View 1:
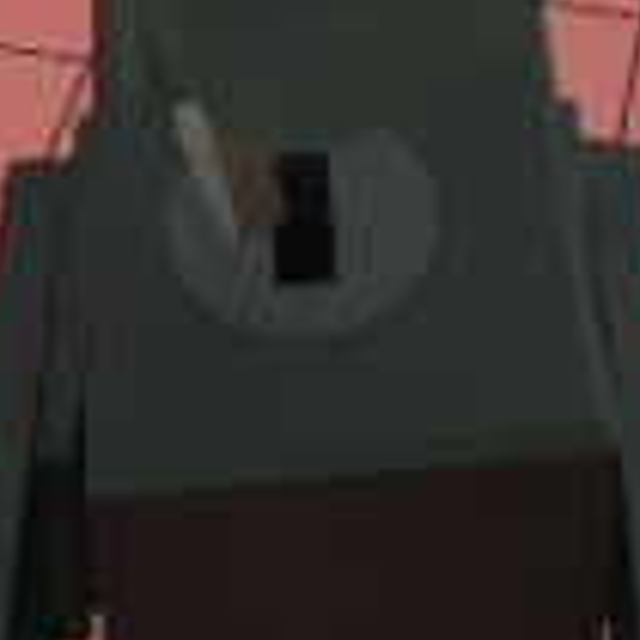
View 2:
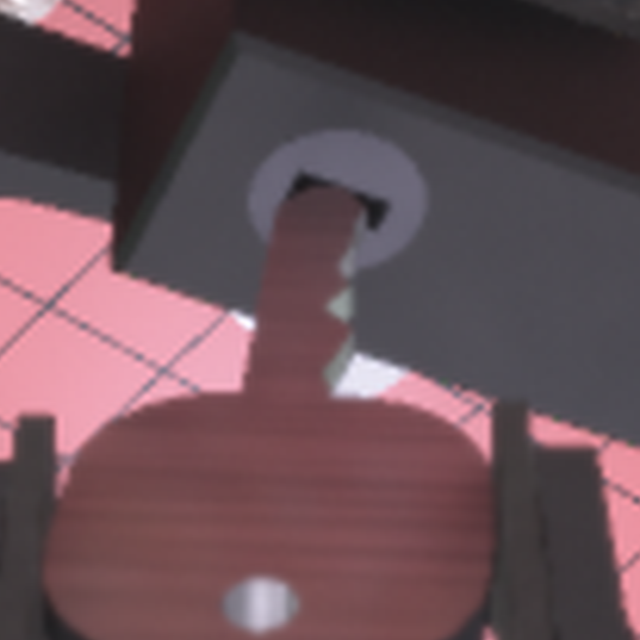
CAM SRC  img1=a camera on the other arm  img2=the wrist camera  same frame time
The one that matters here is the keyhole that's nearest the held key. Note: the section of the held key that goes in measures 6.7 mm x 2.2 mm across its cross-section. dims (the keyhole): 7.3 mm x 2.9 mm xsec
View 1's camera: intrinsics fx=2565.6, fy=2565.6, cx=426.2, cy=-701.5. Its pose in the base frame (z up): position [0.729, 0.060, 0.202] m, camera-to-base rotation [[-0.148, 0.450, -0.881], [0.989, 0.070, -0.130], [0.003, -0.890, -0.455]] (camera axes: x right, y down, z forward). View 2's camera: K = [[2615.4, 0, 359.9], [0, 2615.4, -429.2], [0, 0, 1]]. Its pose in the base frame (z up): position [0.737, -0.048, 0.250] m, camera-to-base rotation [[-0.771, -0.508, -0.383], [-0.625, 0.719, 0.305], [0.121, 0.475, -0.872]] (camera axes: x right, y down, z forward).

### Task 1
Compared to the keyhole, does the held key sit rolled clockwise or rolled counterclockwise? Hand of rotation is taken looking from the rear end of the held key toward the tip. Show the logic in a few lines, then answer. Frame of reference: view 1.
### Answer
Across its tip, its midline runs from (216, 216) to (259, 190)
Matched to the keyhole, that would run from (214, 206) to (262, 199)
So it's rolled about 25° counterclockwise
Answer: counterclockwise

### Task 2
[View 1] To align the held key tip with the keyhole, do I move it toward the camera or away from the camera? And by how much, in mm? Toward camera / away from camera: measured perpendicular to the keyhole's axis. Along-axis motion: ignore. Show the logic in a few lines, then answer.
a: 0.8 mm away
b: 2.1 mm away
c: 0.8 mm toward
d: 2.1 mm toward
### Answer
View 1: tip at (238, 203), keyhole at (301, 217)
View 2: tip at (328, 199), keyhole at (337, 201)
Let g be the gap along the axis, d the offset away from view 1's camera, and s the offset to the right in view 1
s ≈ -2.9 mm
In view 1 it looks 0.8 mm out along the axis: 0.6 g + 0.8 d + 0.02 s = 0.8
In view 2 it looks -0.6 mm across the axis (right is positive): 0.9 d - 0.44 s = -0.6
Solving: g = 4.2 mm, d = -2.1 mm
Answer: b

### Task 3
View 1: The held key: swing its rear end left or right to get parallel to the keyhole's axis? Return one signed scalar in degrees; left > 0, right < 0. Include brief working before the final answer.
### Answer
Tip at (238, 203)
10 mm back along its center line: (204, 88)
If it were straight, that would be at (230, 54)
The difference has a component of 26.9 px left
At about 23.48 px/mm, that's 26.9 / 23.48 = 1.1 mm
Its rear end leans asin(1.1 / 10) = 6° that way, so its tip points right
Answer: -6

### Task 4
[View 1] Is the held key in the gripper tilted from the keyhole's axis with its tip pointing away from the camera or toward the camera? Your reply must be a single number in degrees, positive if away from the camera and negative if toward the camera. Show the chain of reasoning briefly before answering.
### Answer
Tip at (238, 203)
10 mm back along its center line: (204, 88)
If it were straight, that would be at (230, 54)
The difference has a component of 28.9 px toward the camera
At about 18.71 px/mm, that's 28.9 / 18.71 = 1.5 mm
Its rear end leans asin(1.5 / 10) = 9° that way, so its tip points away from the camera
Answer: +9

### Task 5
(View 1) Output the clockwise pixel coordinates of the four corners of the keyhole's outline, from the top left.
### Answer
(267, 155), (327, 150), (338, 283), (275, 288)

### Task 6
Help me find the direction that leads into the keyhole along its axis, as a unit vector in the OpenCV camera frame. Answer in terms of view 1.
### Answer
[-0.01, 0.83, 0.55]

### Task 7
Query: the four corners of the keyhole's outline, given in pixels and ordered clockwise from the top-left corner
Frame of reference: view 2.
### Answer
(299, 169), (392, 202), (376, 232), (282, 199)

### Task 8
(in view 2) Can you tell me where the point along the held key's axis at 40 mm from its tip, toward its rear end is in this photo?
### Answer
(270, 565)

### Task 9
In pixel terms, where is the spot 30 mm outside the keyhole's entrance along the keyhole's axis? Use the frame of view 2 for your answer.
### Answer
(344, 519)

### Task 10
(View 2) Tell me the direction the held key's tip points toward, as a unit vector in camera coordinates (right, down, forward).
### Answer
[0.07, -0.27, 0.96]

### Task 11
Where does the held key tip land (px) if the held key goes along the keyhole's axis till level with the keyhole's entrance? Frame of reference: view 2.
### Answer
(328, 161)

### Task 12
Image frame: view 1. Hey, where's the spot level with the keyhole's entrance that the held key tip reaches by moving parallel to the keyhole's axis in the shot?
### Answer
(241, 260)
